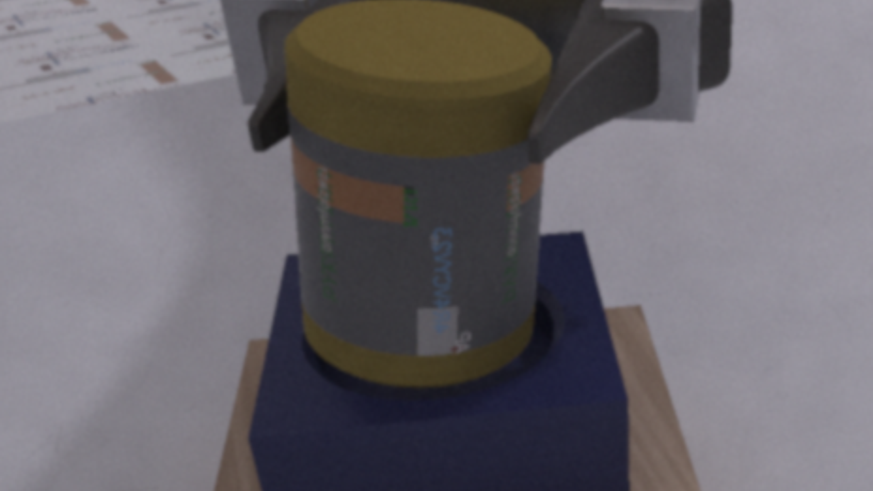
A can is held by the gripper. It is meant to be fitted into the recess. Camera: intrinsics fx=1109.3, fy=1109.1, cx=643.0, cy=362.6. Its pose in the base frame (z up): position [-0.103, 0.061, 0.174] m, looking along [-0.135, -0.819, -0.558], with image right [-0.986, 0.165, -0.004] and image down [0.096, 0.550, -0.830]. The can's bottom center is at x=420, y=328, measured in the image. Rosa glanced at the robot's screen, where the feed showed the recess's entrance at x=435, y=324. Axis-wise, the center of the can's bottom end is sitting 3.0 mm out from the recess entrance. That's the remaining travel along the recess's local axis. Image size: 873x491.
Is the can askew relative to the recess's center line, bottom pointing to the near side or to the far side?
Far side
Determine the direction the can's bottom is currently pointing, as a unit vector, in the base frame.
[0.12, -0.03, -0.99]
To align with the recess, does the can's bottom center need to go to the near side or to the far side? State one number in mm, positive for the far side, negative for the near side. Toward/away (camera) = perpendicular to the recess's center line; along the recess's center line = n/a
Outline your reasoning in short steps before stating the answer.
Bottom at x=420, y=328, recess at x=435, y=324
Gap along the axis ≈ 3.0 mm
Pushed straight in, it lands at x=422, y=341
Its miss has a component of 15.3 px to the near side
Scale that way ≈ 2.71 px/mm
Offset = 15.3 / 2.71 = 5.6 mm
So: 5.6
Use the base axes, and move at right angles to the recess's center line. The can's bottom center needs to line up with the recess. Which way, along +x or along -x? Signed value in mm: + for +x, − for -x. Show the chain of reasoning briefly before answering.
Move right ≈ 2.8 mm, along [-1.00, -0.06, 0.00]
Move to the far side ≈ 5.6 mm, along [0.06, -1.00, 0.00]
x: 2.8 × -1.0 + 5.6 × 0.06 = -2.5 mm
So: -2.5
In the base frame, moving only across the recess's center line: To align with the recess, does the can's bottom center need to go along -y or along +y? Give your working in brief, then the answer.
Move right ≈ 2.8 mm, along [-1.00, -0.06, 0.00]
Move to the far side ≈ 5.6 mm, along [0.06, -1.00, 0.00]
y: 2.8 × -0.06 + 5.6 × -1.0 = -5.8 mm
So: -y
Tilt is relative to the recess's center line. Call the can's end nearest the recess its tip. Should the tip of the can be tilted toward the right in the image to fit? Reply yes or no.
yes
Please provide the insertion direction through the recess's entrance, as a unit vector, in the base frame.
[0.00, 0.00, -1.00]
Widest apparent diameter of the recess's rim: 242 px
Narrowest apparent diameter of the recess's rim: 124 px
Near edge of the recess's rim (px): x=444, y=391
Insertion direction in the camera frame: [0.00, 0.83, 0.56]
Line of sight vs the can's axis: 57°
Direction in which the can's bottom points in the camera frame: [-0.12, 0.82, 0.57]
